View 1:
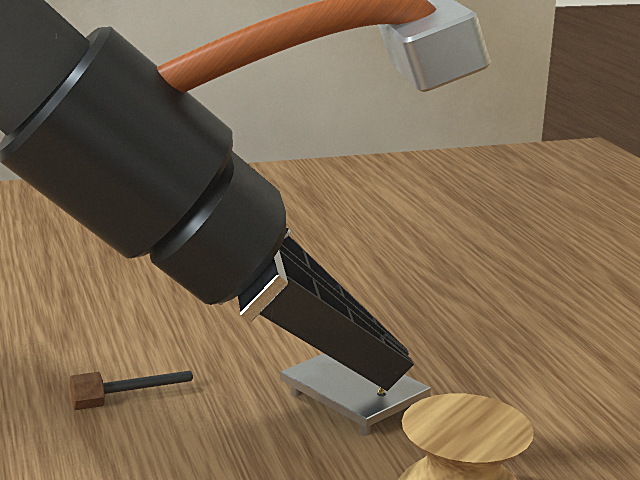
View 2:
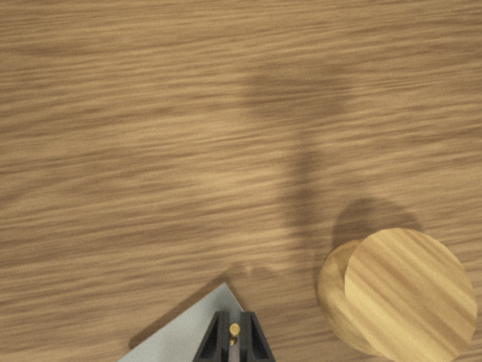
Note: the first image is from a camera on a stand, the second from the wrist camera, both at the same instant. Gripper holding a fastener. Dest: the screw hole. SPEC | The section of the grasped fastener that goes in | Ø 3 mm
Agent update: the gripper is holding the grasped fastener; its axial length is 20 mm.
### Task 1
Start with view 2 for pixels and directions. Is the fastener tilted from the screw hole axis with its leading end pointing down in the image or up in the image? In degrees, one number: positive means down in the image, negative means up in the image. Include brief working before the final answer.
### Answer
Leading end at (231, 341)
10 mm back along its center line: (233, 335)
If it were straight, that would be at (231, 344)
The difference has a component of 8.8 px up in the image
At about 2.67 px/mm, that's 8.8 / 2.67 = 3.3 mm
Its back end leans asin(3.3 / 10) = 19° that way, so its leading end points down in the image
So: 19
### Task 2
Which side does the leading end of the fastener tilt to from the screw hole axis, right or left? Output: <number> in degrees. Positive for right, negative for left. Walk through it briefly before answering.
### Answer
Leading end at (231, 341)
10 mm back along its center line: (233, 335)
If it were straight, that would be at (231, 344)
The difference has a component of 1.8 px right
At about 2.38 px/mm, that's 1.8 / 2.38 = 0.8 mm
Its back end leans asin(0.8 / 10) = 5° that way, so its leading end points left
So: -5
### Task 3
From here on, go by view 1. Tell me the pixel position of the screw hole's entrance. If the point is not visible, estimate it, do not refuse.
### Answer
(381, 394)
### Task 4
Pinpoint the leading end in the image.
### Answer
(380, 392)
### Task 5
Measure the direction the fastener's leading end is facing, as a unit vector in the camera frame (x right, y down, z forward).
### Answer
[-0.36, 0.86, 0.37]
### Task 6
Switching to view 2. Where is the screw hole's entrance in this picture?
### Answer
(232, 339)
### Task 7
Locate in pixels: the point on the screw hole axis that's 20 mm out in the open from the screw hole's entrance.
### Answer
(232, 346)
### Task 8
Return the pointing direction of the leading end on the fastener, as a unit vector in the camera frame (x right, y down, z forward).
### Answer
[-0.09, 0.64, 0.76]
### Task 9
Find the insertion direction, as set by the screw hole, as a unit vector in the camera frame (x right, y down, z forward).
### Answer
[-0.02, 0.36, 0.93]
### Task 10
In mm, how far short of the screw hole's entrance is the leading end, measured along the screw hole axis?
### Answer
0.6 mm
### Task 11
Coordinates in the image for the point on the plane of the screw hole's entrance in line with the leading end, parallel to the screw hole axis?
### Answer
(231, 340)
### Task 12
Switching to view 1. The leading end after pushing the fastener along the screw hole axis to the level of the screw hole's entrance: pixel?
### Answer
(380, 393)
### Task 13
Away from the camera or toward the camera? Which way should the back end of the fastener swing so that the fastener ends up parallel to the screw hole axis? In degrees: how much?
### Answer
Unclear from this view: probably between 22 deg toward and 20 deg away. A closer look or another angle would help.
